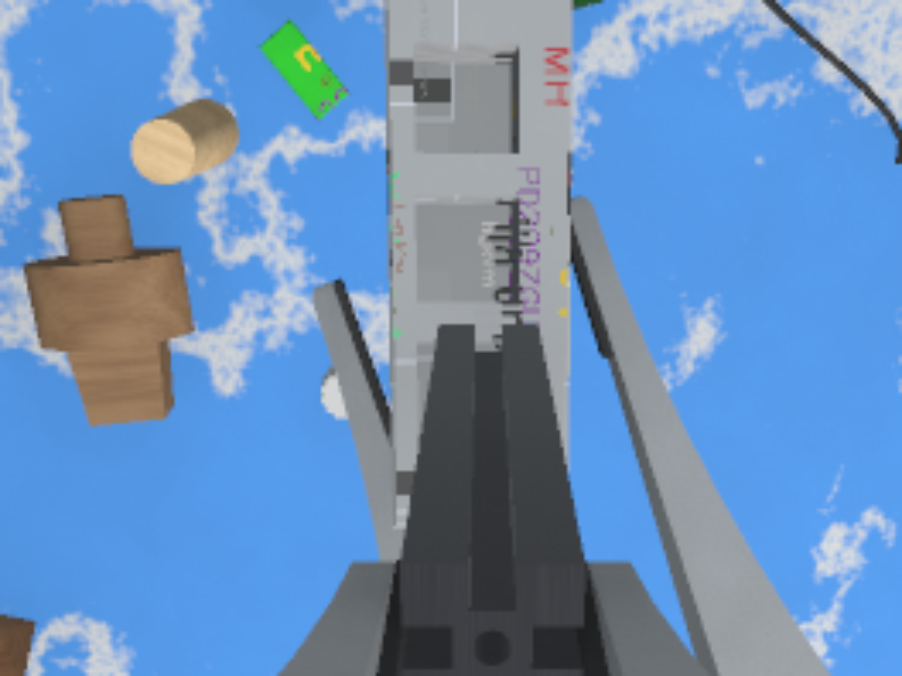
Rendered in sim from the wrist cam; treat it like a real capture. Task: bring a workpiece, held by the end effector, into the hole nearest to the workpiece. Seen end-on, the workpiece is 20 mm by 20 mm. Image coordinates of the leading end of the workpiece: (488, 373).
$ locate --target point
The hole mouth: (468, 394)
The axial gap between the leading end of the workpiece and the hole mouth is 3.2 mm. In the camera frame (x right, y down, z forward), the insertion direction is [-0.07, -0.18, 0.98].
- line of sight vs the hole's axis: 4.7°
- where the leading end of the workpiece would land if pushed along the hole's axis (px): (487, 372)
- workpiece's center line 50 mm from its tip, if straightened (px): (508, 388)
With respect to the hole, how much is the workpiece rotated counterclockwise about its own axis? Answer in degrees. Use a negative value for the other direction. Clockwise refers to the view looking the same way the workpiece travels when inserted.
0.0
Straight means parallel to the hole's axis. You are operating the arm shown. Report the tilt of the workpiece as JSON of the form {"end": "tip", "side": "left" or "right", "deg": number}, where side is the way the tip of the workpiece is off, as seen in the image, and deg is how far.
{"end": "tip", "side": "right", "deg": 3.4}
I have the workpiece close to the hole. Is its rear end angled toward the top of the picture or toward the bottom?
Bottom
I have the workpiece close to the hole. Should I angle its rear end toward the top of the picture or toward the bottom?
Top
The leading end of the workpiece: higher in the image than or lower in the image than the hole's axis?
higher
